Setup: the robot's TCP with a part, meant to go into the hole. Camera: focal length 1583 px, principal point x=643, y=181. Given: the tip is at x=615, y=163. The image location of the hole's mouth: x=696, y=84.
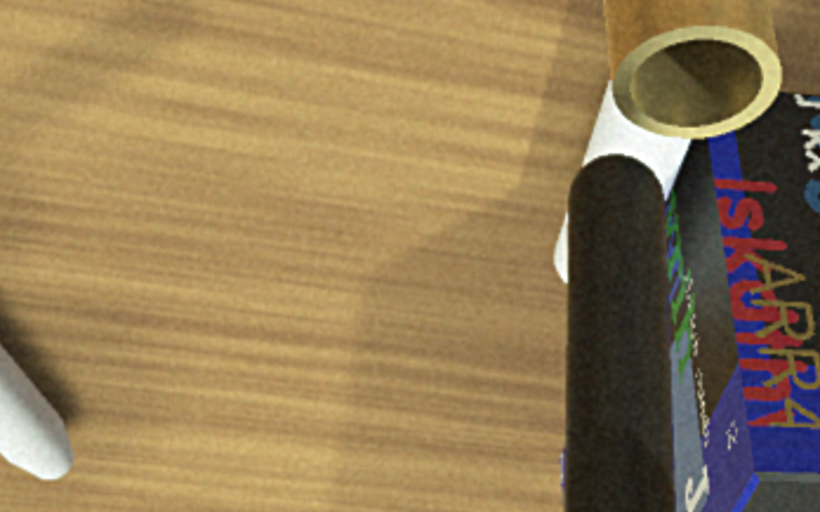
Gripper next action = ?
Swing the part's back end 3.6 degrees right, pivoting on its tip. Shift the part 6.2 mm right and 5.0 mm toward the camera. Then slide it straight in.
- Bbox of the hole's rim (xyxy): [630, 39, 762, 127]
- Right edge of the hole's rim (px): x=763, y=77
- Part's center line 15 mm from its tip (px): x=618, y=348
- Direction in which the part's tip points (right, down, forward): [-0.02, -0.80, 0.60]
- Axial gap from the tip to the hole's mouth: 2.1 mm
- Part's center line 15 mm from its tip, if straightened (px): x=632, y=346
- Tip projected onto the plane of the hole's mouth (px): x=613, y=140
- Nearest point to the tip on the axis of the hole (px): x=700, y=108
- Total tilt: 3.7 degrees
